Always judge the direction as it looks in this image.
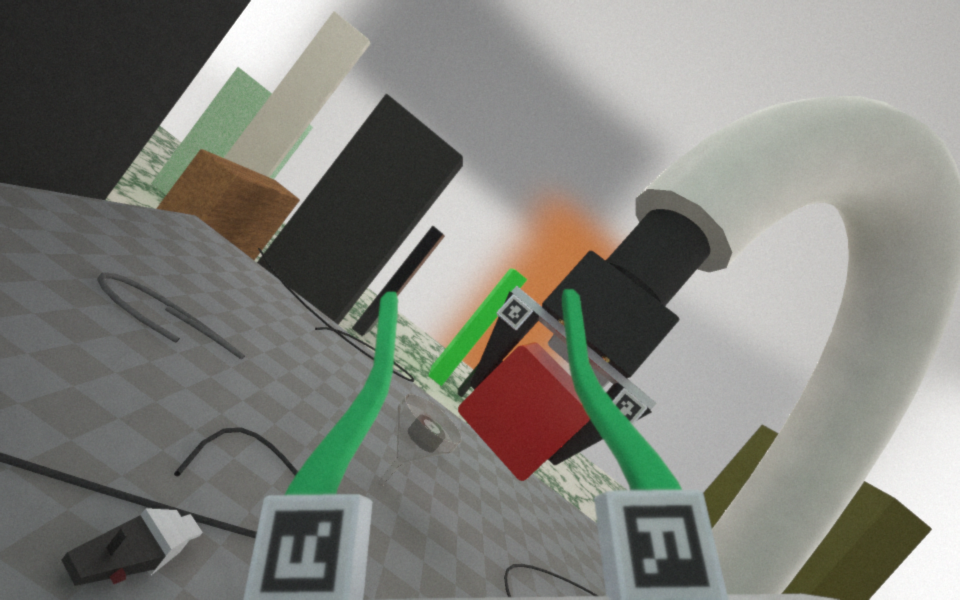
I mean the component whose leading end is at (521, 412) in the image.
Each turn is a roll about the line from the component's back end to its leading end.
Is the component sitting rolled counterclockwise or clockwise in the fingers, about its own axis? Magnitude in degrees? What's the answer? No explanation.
clockwise, 5°
